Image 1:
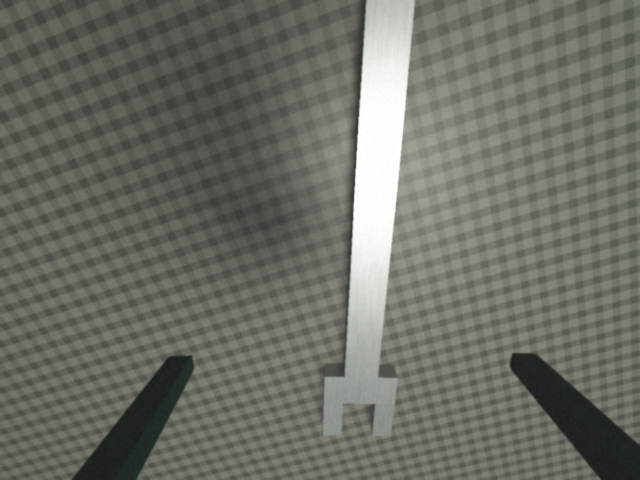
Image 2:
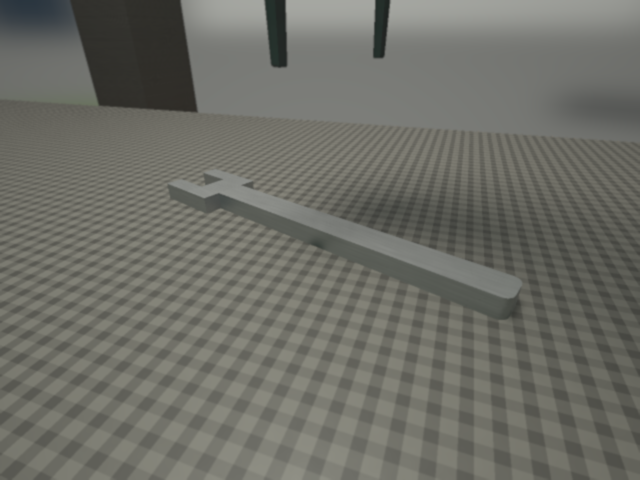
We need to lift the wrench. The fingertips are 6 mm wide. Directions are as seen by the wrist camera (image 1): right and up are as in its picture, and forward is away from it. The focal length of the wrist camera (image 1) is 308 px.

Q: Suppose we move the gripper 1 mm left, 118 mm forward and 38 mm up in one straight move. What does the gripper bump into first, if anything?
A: The table
